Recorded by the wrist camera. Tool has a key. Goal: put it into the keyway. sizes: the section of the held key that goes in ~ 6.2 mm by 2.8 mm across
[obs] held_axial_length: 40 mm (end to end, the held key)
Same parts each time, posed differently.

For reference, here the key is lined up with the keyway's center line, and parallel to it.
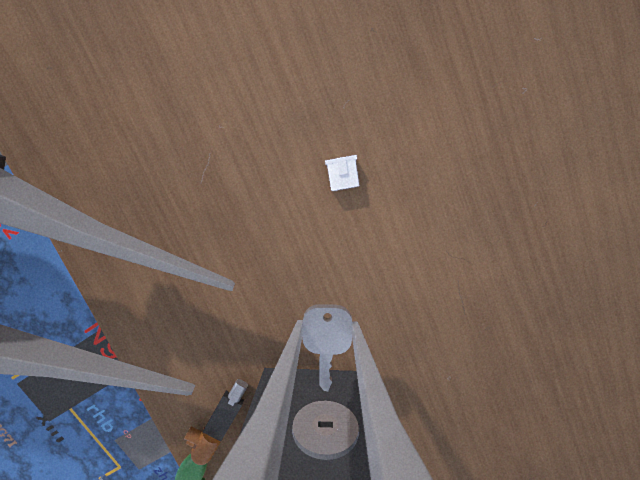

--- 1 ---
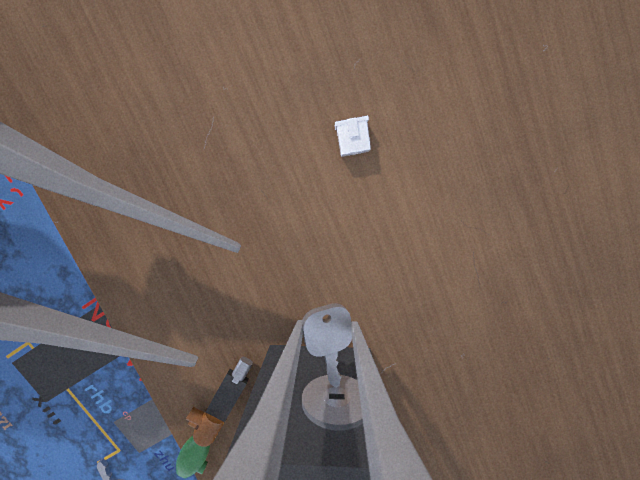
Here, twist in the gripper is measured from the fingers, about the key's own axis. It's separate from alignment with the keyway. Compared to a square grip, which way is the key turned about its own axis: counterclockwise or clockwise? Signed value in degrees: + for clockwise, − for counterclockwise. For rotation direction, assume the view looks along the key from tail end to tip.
-19
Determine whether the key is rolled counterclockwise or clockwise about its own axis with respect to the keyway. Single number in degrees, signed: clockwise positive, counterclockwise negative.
-18
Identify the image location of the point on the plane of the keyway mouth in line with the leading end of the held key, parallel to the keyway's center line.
x=336, y=385
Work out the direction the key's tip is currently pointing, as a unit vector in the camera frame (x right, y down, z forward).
[0.15, 0.96, 0.25]

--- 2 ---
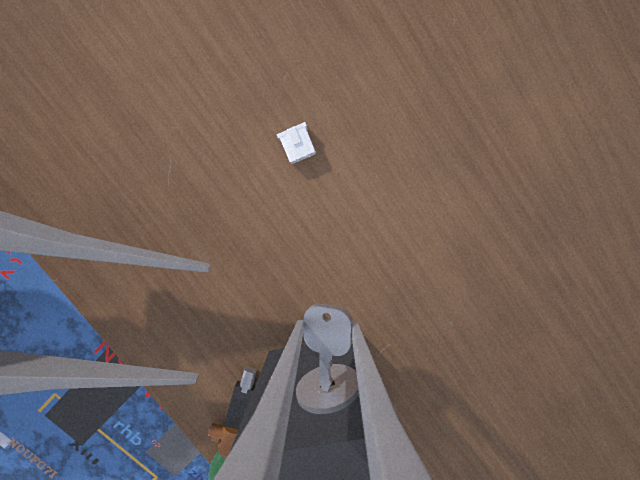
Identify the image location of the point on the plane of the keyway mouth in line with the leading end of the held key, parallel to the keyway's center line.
x=326, y=390
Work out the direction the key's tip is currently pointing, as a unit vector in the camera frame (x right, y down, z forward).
[-0.01, 0.99, 0.17]

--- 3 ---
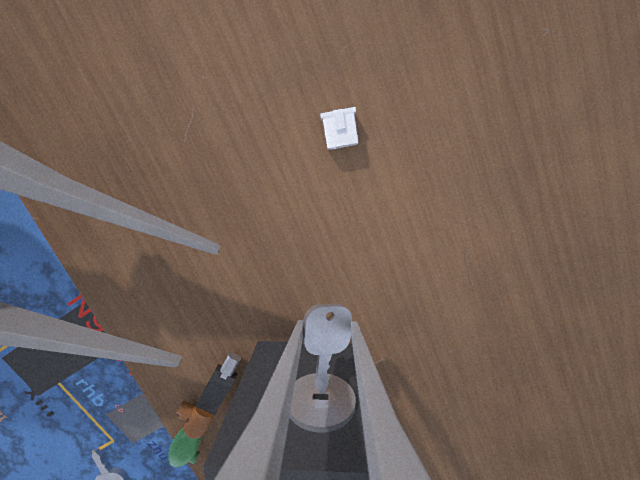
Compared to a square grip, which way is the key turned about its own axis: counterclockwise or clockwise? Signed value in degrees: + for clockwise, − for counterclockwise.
-21
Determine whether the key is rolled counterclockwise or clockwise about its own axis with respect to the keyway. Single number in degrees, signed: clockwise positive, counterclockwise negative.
-21
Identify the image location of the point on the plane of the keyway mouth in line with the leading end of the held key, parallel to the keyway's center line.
x=321, y=392
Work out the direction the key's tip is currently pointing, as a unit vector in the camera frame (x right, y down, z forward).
[-0.08, 0.99, 0.09]

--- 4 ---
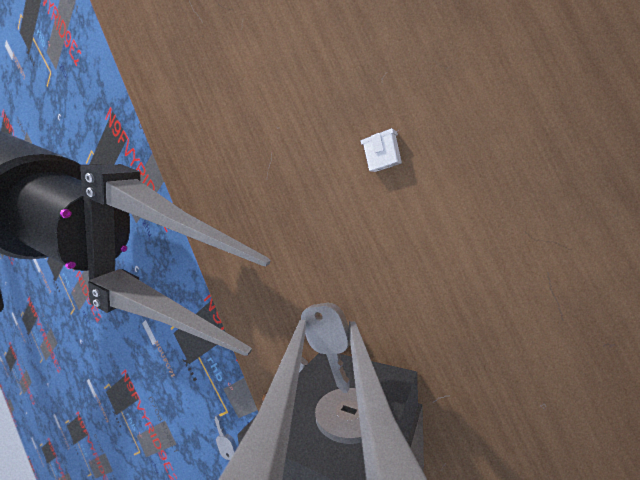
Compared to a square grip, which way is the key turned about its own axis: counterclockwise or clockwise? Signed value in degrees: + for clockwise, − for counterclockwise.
32
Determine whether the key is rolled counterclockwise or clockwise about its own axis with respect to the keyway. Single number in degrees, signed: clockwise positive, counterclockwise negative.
3
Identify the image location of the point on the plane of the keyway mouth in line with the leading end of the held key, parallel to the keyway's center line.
x=347, y=412
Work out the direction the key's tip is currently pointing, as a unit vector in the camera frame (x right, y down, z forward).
[0.32, 0.95, 0.02]

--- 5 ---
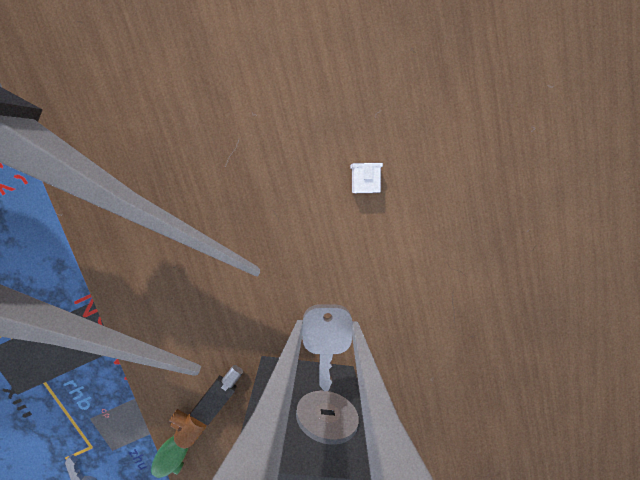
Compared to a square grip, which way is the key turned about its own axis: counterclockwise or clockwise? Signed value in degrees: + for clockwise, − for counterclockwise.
-4
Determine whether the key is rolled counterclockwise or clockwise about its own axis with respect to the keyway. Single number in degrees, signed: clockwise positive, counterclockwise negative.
1
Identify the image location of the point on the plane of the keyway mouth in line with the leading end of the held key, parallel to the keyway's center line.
x=320, y=423
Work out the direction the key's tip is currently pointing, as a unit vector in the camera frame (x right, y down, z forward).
[-0.01, 0.99, 0.17]

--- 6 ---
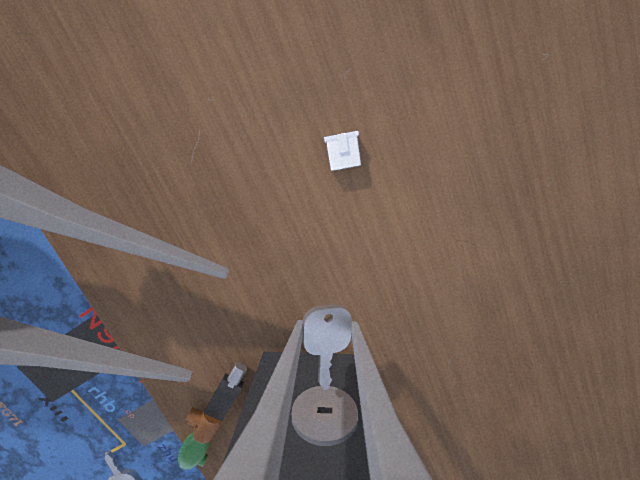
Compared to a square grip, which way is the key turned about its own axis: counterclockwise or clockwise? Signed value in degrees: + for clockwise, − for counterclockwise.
-18
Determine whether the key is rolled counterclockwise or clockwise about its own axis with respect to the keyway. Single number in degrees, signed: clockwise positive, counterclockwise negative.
-18
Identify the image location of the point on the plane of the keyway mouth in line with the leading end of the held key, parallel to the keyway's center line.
x=325, y=406
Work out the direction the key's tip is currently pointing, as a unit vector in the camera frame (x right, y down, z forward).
[-0.02, 0.98, 0.22]

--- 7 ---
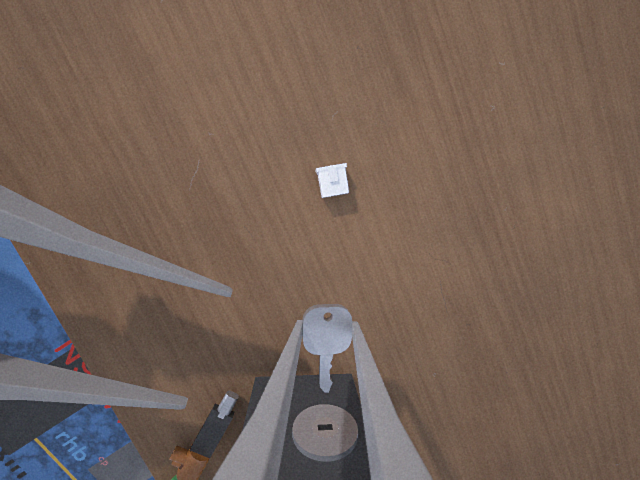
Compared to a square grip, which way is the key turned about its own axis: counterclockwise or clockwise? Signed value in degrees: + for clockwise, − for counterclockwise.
-10
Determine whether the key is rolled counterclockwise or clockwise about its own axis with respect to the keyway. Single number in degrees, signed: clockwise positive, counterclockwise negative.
-4
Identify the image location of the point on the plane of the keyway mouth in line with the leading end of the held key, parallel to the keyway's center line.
x=325, y=431
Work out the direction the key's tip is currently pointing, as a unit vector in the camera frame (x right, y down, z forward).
[-0.01, 0.99, 0.13]
